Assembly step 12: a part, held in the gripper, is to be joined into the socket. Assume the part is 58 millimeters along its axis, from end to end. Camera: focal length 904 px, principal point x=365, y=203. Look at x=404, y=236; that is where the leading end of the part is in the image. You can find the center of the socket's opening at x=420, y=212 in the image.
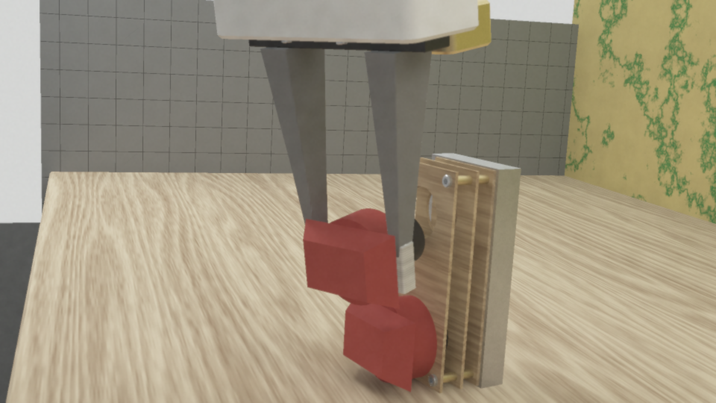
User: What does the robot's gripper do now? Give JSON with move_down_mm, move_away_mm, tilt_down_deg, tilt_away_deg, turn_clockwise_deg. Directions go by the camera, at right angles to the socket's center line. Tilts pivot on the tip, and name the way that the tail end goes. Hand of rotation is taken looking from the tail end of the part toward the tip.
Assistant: {"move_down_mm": -12.3, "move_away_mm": -2.2, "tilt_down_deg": -14, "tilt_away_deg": 16, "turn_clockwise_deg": 0}
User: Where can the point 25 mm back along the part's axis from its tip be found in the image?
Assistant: x=375, y=250
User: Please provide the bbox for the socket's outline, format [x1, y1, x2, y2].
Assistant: [406, 186, 436, 238]
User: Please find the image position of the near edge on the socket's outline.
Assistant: x=436, y=211
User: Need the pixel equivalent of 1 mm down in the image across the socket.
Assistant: 1.8
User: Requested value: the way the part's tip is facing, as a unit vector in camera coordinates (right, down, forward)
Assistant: [0.63, -0.26, 0.73]
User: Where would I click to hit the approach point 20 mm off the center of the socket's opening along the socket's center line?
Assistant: x=390, y=214
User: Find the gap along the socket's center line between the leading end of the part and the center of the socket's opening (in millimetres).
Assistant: 10.3 mm
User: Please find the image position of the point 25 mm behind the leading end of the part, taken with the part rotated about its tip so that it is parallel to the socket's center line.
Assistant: x=365, y=239
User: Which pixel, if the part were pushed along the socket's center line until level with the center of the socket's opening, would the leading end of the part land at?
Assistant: x=420, y=235
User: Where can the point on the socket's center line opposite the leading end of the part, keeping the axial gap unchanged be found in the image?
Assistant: x=405, y=213
